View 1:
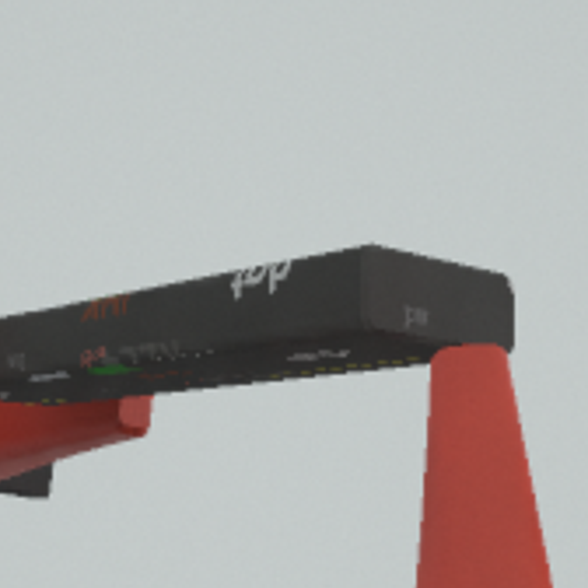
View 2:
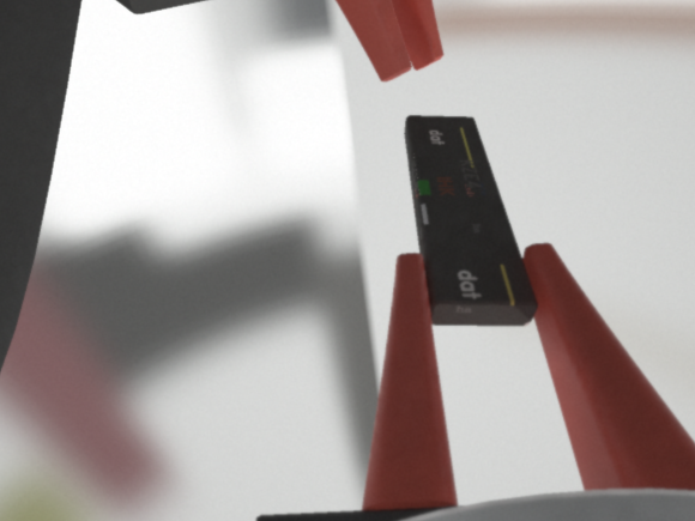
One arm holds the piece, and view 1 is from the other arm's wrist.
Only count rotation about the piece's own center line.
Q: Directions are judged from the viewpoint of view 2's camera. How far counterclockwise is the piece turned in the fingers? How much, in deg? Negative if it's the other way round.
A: -7
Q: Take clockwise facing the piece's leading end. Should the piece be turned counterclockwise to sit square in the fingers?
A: No
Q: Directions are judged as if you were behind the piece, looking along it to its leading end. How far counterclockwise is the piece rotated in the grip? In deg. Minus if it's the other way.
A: -7
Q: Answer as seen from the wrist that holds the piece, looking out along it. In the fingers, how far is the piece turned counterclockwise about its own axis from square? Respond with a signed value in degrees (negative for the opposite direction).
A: -7
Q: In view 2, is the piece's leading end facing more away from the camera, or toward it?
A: Away
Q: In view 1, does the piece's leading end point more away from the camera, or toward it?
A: Toward
